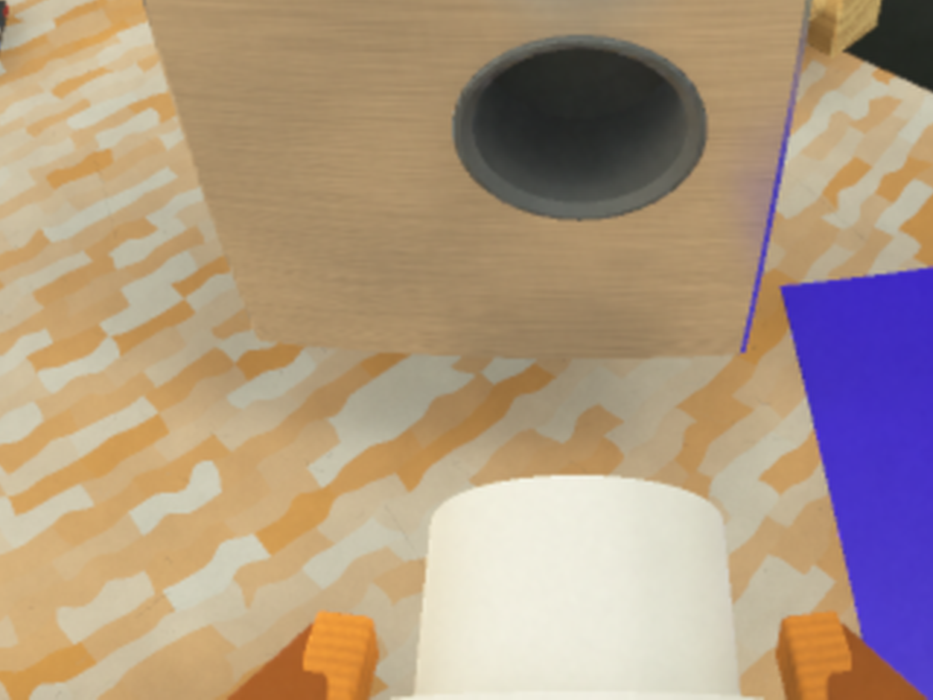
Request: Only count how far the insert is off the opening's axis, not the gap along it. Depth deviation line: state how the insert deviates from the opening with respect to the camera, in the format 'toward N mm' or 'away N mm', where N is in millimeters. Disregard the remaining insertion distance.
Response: away 6.7 mm
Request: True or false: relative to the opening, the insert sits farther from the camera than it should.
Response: True
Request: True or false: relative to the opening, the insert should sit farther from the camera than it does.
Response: False
